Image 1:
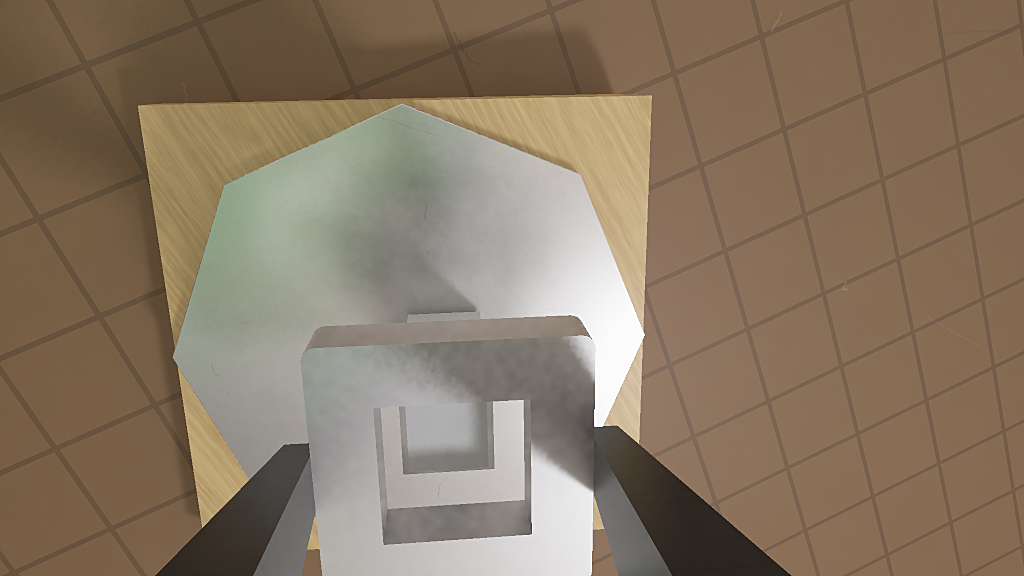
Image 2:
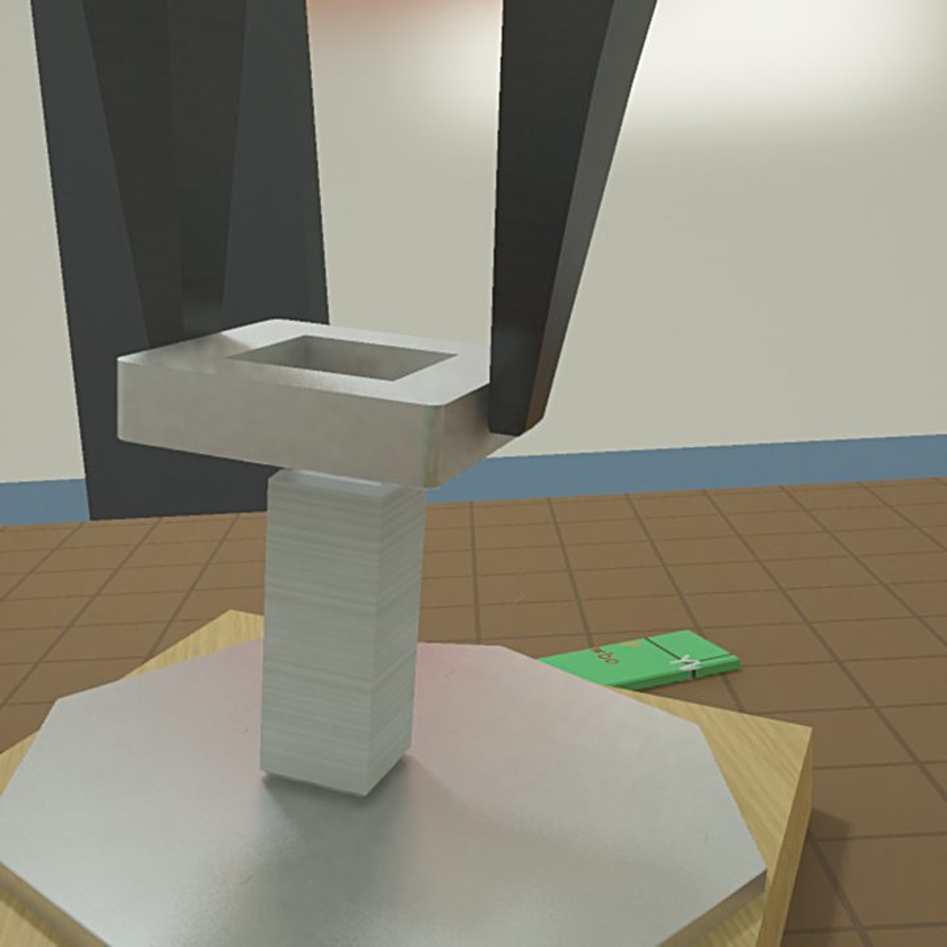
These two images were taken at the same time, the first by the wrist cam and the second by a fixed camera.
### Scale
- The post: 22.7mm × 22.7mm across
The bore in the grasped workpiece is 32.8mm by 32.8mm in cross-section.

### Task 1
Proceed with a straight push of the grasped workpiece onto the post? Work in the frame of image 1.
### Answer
Yes. It's lined up and straight, so guide it straight on.
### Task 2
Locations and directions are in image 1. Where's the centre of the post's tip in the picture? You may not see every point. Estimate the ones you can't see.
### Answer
(447, 433)
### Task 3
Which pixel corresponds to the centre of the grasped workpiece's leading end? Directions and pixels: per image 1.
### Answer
(454, 442)
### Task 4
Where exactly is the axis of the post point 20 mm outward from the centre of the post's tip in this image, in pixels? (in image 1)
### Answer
(448, 476)
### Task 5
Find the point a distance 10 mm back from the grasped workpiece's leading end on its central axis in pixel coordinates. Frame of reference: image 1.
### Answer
(455, 464)
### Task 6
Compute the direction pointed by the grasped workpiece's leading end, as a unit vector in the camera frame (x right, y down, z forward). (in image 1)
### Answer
[-0.09, -0.27, 0.96]
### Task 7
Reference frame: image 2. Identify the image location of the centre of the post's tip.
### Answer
(350, 466)
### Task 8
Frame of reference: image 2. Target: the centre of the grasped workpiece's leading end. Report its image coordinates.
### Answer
(342, 430)
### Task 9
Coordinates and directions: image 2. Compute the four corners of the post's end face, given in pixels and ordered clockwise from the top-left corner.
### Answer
(280, 470), (326, 448), (417, 462), (377, 486)
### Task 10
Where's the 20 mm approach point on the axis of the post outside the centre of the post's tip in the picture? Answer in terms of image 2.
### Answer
(355, 362)
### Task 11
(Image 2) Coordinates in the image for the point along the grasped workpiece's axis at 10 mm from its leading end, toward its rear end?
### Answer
(344, 377)
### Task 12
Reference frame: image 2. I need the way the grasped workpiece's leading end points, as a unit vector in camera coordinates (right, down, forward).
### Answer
[-0.07, 0.96, 0.26]
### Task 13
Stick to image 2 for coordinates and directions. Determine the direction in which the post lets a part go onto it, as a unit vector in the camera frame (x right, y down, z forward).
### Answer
[-0.07, 0.96, 0.26]
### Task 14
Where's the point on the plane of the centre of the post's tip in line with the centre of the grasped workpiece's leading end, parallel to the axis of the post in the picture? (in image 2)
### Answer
(340, 466)
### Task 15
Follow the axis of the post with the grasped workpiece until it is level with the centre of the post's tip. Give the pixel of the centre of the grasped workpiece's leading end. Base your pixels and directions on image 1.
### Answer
(453, 428)
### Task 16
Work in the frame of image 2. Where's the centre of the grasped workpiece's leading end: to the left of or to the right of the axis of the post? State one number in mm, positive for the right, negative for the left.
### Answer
-1.9
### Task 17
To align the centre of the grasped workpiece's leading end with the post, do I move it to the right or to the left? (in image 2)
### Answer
Right
